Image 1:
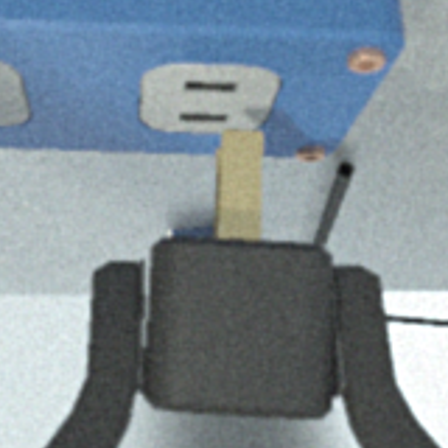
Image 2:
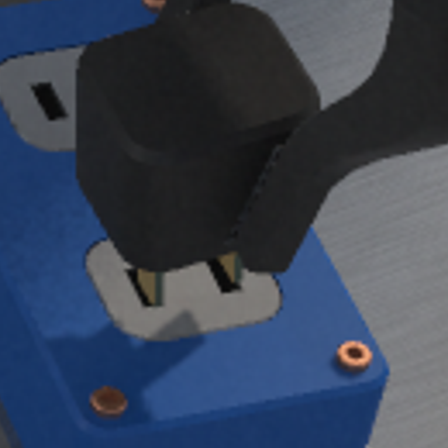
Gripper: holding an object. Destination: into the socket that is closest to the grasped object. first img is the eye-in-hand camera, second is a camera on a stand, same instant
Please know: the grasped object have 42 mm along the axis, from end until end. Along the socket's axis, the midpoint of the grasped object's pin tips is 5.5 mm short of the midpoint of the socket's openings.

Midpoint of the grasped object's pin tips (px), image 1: (238, 139)
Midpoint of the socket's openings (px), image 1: (206, 102)
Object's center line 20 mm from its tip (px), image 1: (235, 261)
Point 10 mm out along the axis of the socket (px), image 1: (207, 159)
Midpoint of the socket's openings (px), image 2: (183, 279)
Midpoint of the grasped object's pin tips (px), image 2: (190, 281)
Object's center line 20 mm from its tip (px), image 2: (193, 186)
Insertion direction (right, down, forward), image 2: [-0.08, 0.63, 0.77]
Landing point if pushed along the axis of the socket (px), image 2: (183, 307)
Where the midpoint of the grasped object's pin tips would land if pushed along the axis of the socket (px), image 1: (237, 109)

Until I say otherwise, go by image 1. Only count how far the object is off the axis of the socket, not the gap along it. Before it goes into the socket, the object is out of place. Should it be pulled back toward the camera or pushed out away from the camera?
Pulled back

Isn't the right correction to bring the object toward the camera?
Yes

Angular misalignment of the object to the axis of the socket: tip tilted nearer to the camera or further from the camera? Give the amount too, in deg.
Nearer, 7.9 degrees

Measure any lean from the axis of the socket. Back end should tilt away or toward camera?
toward

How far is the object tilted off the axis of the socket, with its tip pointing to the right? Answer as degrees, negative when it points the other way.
2.4

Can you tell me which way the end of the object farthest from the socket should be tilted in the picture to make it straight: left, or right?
Right

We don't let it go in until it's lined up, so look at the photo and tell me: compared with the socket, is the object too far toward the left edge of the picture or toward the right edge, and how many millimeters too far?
Toward the right edge, 5 mm

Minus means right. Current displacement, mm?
-5 mm

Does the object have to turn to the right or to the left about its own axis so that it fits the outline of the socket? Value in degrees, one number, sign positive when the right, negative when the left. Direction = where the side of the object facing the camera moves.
1.8

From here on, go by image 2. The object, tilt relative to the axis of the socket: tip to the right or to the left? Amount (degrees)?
Right, 7.7 degrees
